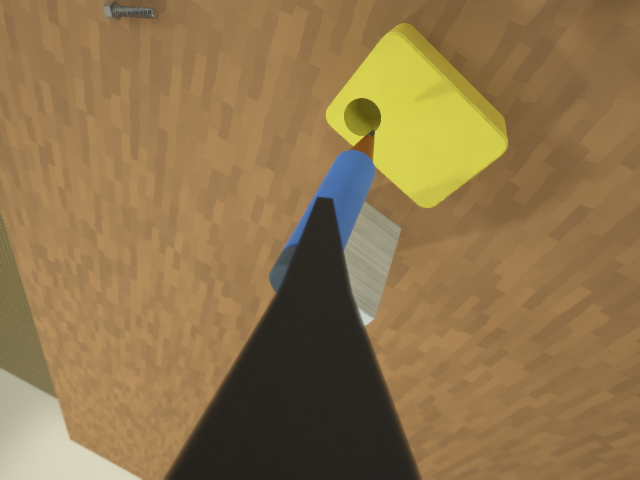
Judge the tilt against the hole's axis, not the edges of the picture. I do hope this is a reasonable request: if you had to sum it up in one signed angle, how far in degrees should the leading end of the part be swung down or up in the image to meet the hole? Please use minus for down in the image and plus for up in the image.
-7°
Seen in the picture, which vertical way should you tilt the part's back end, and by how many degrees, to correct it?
Up, 7°
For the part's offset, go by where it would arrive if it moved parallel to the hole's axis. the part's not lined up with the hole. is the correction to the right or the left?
to the left
